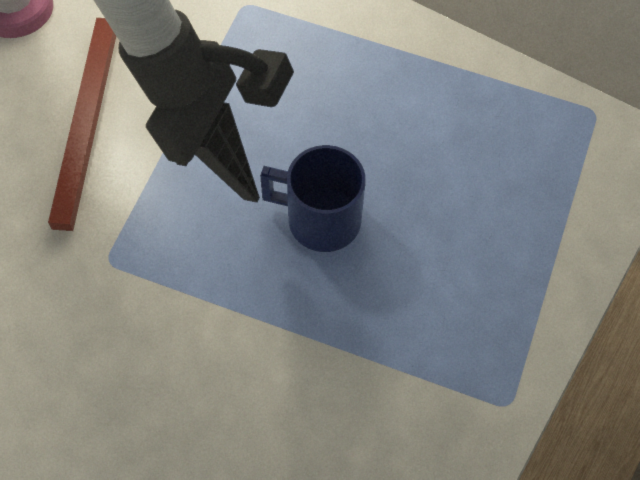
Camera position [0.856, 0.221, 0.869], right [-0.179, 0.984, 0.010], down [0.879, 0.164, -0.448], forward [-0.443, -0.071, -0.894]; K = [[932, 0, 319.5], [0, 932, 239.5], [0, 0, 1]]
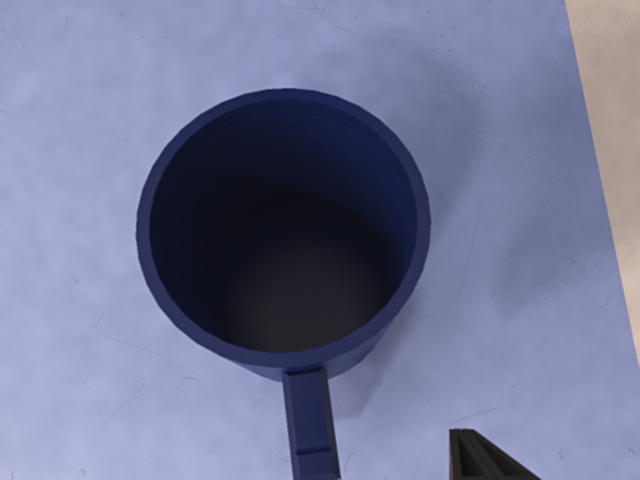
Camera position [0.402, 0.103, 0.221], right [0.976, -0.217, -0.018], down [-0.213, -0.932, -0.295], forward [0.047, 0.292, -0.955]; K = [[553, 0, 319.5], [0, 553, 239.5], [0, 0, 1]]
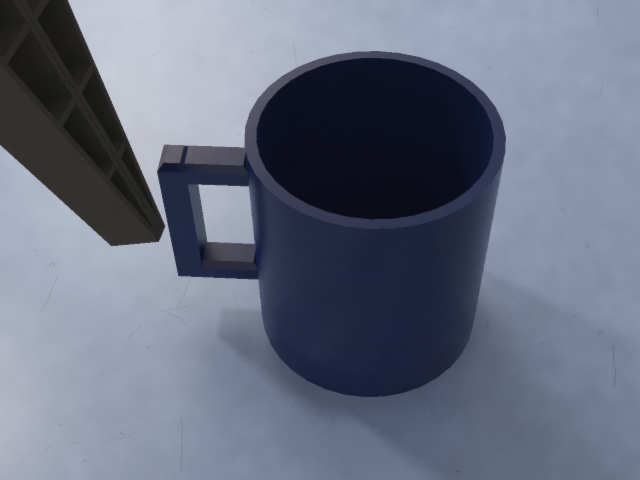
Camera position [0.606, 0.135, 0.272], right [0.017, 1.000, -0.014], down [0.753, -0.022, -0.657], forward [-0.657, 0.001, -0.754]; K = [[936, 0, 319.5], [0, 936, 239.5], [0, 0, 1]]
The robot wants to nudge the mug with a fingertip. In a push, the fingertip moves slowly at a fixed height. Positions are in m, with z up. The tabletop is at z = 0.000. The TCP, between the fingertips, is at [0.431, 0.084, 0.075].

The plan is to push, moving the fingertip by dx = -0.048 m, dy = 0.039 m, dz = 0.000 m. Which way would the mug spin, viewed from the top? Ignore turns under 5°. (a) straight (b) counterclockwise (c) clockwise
c

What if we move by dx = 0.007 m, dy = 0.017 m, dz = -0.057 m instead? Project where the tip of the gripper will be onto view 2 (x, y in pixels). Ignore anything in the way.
[429, 392]

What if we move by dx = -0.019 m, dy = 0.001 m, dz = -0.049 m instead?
[371, 457]

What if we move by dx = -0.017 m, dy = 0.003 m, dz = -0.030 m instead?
[380, 453]

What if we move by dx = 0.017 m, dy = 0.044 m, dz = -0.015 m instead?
[461, 286]

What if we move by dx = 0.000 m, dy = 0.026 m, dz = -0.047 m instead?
[408, 369]
